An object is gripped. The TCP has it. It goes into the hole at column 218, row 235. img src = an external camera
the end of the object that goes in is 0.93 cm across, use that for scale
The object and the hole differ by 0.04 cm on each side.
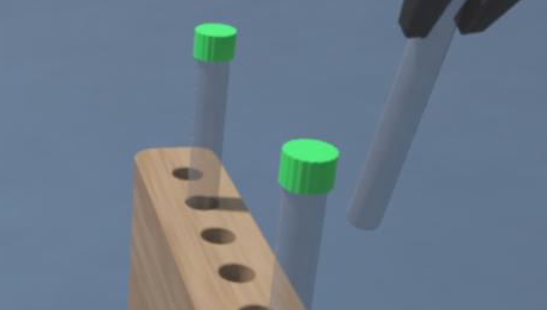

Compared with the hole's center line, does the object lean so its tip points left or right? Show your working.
Tip at (362, 221)
50 mm back along its center line: (423, 59)
If it were straight, that would be at (389, 48)
The difference has a component of 33.3 px right
At about 4.17 px/mm, that's 33.3 / 4.17 = 8.0 mm
Its tail end leans asin(8.0 / 50) = 9° that way, so its tip points left
So: Left

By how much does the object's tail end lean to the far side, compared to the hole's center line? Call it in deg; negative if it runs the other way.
-5

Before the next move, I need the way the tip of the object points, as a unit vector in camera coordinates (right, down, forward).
[-0.15, 0.83, 0.54]

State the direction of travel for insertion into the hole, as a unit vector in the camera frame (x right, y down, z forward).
[-0.01, 0.90, 0.44]

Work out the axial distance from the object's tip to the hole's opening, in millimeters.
10.1 mm

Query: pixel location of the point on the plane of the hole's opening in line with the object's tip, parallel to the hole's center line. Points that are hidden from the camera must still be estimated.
(357, 253)
